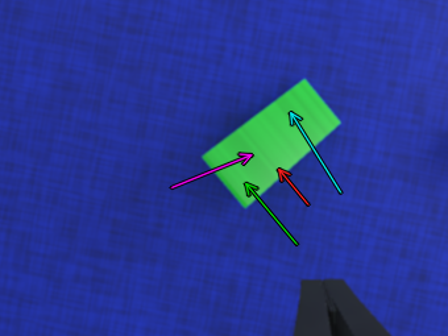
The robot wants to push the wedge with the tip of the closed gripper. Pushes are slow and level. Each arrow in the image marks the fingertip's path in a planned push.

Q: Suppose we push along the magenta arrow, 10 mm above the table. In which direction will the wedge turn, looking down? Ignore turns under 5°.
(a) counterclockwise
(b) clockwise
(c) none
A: c
